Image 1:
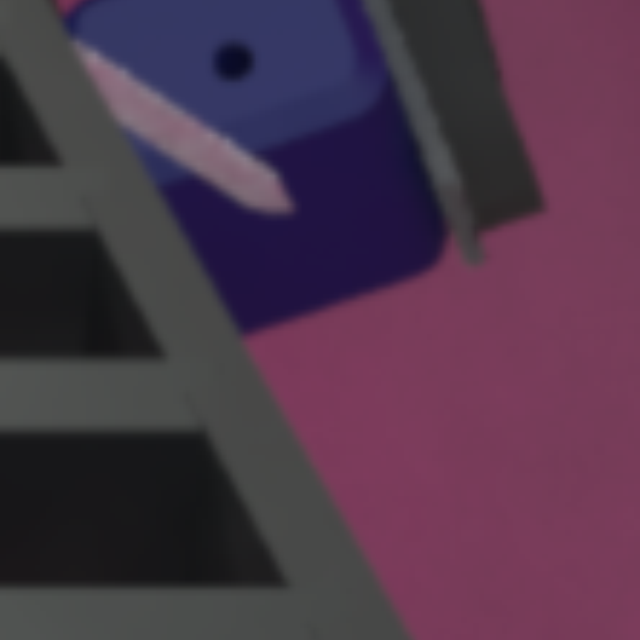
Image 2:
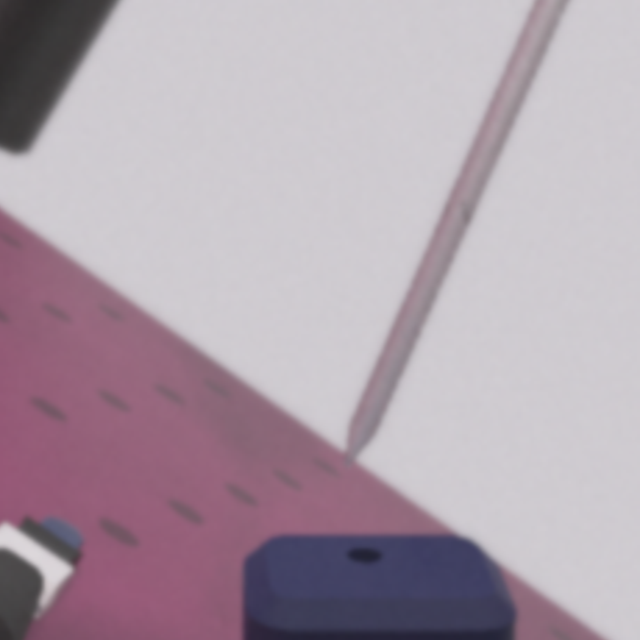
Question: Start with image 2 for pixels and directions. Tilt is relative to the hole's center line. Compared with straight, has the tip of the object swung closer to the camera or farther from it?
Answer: farther

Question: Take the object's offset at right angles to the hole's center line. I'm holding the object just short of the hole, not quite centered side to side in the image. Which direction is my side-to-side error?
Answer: Leftward.

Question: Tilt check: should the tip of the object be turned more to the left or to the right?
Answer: right

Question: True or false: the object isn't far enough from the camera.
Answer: False

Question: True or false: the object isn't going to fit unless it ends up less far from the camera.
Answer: True
